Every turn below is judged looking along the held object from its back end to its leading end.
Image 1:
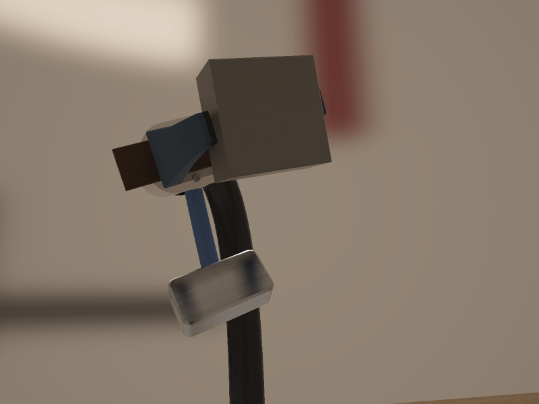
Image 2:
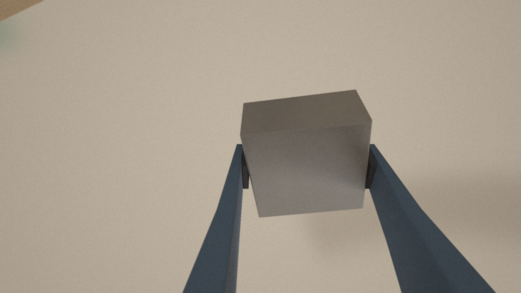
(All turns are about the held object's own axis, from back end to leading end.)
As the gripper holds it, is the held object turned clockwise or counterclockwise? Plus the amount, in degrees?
Counterclockwise, 8°
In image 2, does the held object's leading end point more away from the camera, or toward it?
Away
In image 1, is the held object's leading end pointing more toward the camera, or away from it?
Toward
